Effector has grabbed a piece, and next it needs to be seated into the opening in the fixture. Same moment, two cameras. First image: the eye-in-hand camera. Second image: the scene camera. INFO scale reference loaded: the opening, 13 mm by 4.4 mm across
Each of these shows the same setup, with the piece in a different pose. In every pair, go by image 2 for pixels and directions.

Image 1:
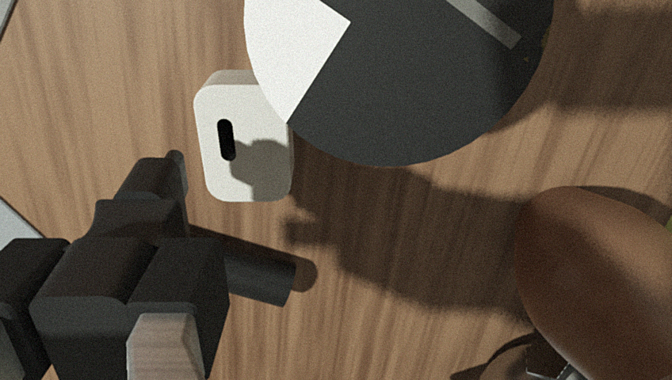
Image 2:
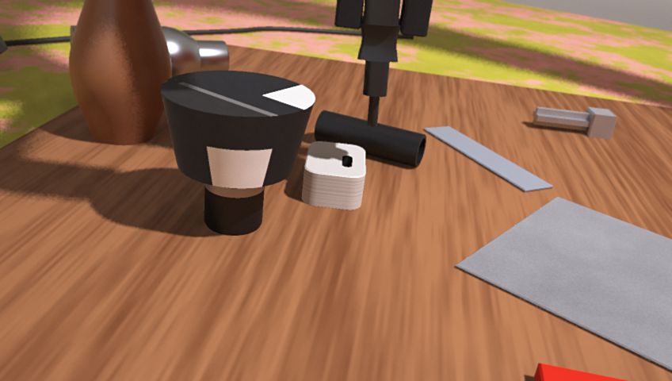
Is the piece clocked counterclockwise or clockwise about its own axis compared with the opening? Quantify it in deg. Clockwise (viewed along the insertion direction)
2.0° clockwise
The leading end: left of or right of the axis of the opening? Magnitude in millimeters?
8 mm right
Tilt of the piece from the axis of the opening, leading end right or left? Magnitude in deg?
3.0° right
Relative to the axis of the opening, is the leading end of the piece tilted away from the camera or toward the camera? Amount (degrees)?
1.0° toward
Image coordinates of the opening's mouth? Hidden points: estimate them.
(347, 161)
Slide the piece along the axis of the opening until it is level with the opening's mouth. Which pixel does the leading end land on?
(366, 163)
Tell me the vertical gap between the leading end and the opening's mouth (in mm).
18

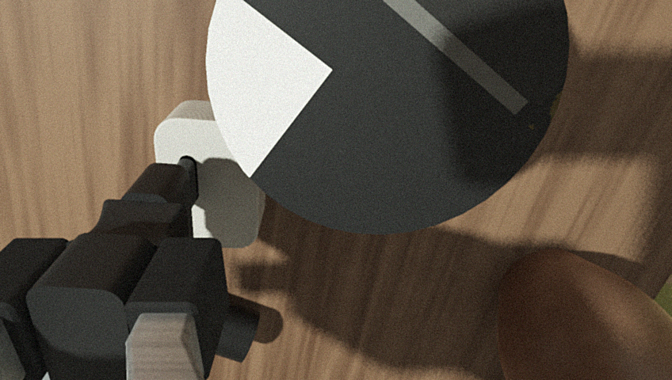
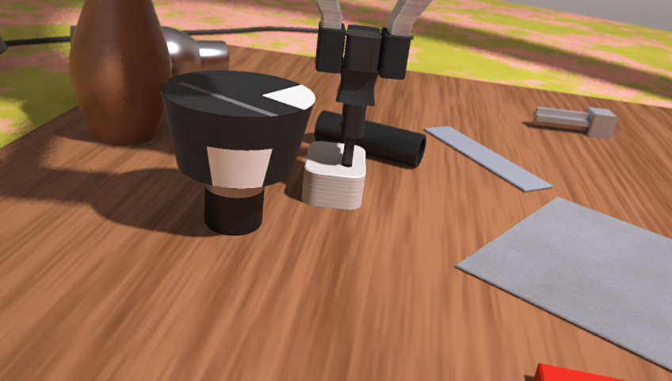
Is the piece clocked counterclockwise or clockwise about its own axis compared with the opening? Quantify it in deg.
0.0°
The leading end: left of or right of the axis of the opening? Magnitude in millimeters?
0 mm
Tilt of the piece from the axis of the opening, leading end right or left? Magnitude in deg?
0.2° left
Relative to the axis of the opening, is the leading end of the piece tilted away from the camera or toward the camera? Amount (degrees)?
0.0°
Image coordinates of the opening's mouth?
(347, 161)
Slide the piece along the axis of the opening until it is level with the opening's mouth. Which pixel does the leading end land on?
(347, 161)
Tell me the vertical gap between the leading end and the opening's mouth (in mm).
1

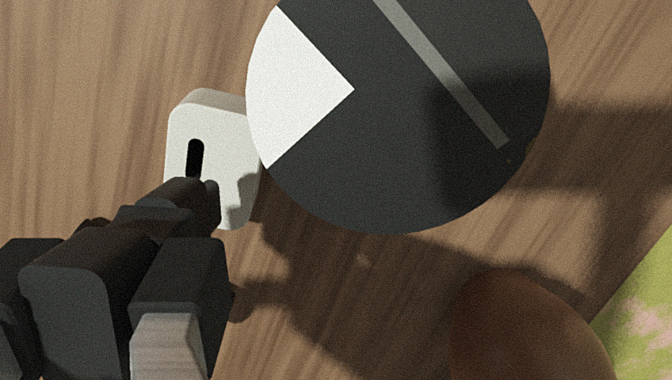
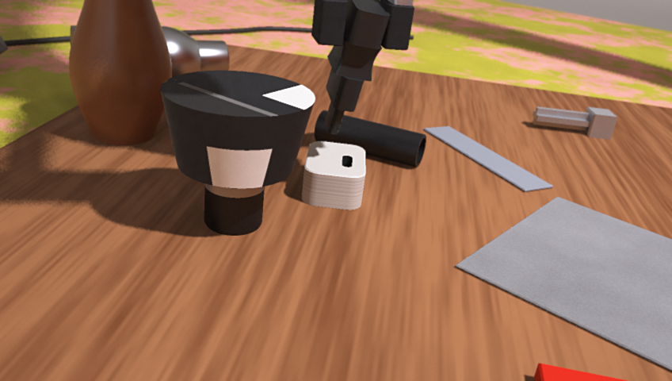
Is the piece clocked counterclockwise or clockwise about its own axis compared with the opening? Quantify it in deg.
13.7° counterclockwise
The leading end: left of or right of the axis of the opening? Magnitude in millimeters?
8 mm left
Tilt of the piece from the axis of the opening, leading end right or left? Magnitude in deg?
9.6° left
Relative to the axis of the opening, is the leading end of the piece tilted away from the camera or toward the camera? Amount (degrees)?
6.3° away
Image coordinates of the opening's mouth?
(347, 161)
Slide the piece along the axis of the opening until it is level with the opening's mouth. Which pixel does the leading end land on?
(328, 155)
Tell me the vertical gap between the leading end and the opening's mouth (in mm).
13

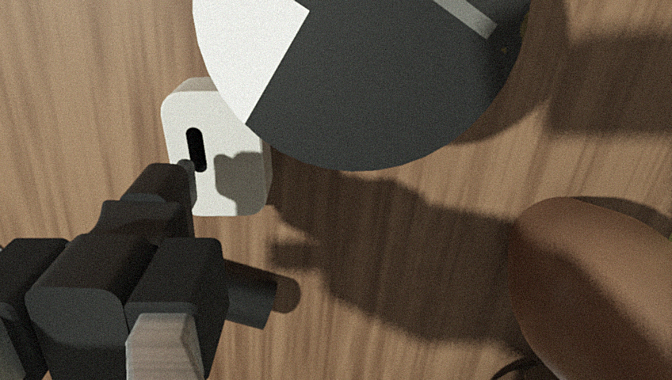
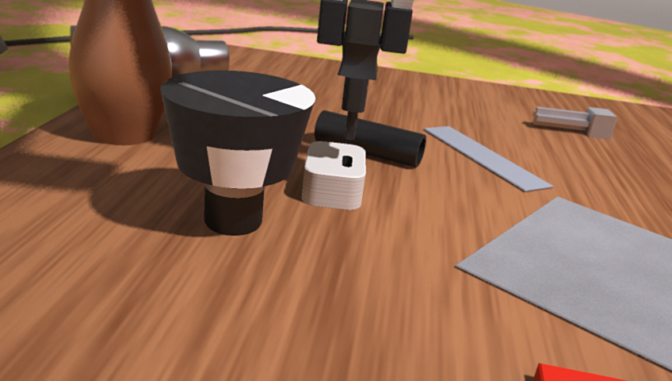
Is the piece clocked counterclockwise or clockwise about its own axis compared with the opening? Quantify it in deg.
3.3° clockwise
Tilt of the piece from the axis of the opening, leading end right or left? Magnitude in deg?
0.0°
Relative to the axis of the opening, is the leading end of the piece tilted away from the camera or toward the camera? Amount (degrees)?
0.0°
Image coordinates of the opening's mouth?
(347, 161)
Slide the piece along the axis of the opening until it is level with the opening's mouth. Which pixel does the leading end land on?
(347, 157)
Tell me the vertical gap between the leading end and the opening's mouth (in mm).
10

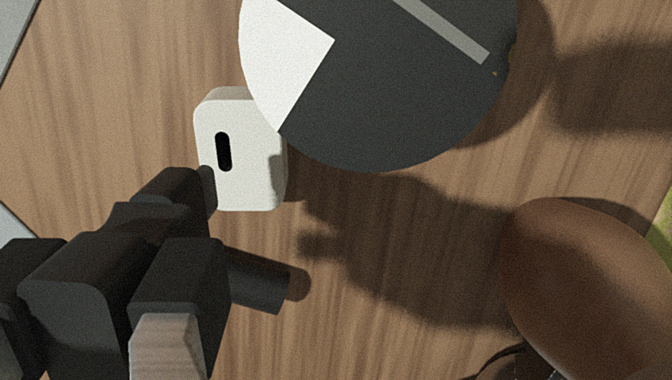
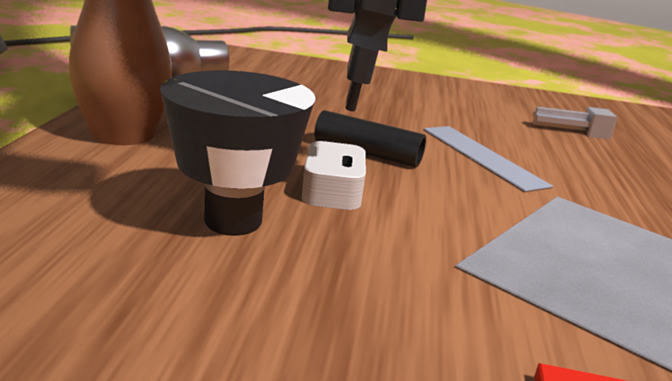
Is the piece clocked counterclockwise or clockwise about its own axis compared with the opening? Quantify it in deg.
1.0° counterclockwise
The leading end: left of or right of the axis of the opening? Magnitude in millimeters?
2 mm left
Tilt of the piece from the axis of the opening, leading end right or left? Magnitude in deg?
6.8° left
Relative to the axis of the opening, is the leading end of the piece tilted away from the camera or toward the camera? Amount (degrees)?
2.2° away
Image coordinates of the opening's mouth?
(347, 161)
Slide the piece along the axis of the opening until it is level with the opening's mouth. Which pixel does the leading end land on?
(343, 161)
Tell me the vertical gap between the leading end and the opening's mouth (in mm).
24
